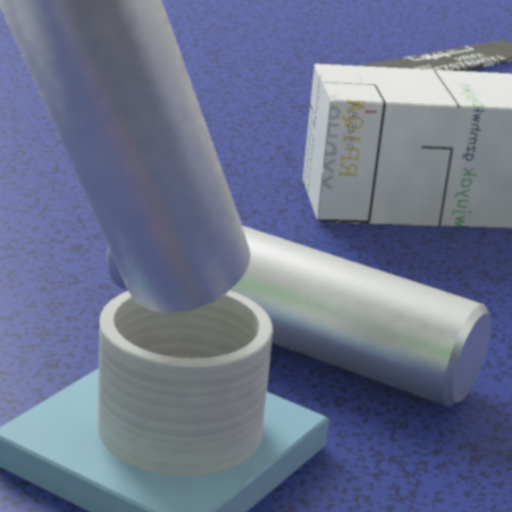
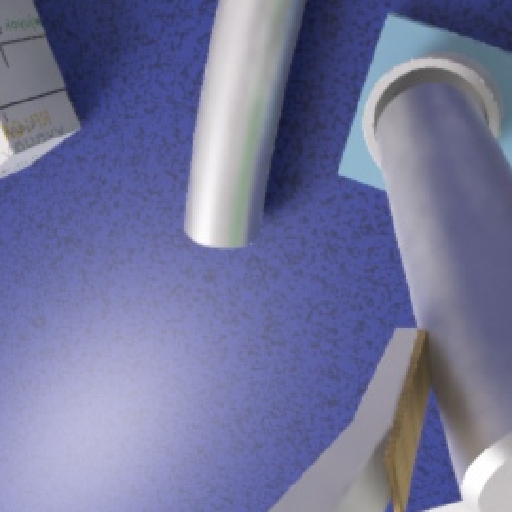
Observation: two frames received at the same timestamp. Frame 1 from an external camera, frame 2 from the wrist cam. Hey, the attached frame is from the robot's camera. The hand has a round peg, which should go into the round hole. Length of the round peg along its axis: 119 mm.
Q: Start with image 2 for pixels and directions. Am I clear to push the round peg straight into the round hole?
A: Not yet. Swing the round peg's rear end 17 degrees to the left and 17 degrees toward the top of the picture, pivoting on its tip. Then push it straight in.
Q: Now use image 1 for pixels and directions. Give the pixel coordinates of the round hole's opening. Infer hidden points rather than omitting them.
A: (186, 321)
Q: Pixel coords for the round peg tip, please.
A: (191, 274)
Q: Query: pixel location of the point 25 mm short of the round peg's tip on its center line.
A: (158, 193)
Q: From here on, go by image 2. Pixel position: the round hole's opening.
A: (430, 125)
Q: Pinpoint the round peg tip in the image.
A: (429, 130)
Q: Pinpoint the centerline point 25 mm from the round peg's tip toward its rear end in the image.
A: (444, 171)
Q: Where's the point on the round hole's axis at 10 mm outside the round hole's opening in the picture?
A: (425, 130)
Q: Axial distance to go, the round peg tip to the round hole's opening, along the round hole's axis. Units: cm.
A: 1.4 cm
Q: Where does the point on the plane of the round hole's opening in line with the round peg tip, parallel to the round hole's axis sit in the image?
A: (435, 122)
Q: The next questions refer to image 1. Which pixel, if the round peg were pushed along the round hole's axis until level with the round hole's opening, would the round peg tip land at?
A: (188, 325)
